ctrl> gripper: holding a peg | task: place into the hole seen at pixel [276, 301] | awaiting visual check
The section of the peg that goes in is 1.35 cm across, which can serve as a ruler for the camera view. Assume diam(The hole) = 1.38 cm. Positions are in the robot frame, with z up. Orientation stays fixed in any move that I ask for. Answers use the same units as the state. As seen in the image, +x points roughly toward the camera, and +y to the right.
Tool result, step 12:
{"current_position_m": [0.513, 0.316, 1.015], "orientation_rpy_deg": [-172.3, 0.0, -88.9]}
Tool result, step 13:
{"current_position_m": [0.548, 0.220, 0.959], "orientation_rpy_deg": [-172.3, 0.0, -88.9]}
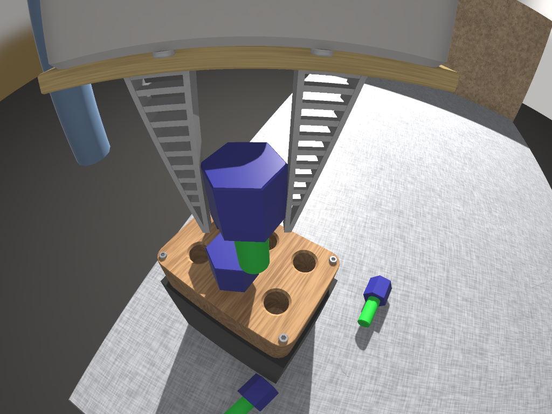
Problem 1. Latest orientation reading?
[-172.3, 0.0, -88.9]
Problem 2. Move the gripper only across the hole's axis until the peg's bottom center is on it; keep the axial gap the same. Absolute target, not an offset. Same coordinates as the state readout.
[0.552, 0.231, 0.959]
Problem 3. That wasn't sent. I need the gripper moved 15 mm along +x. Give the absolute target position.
[0.563, 0.220, 0.959]
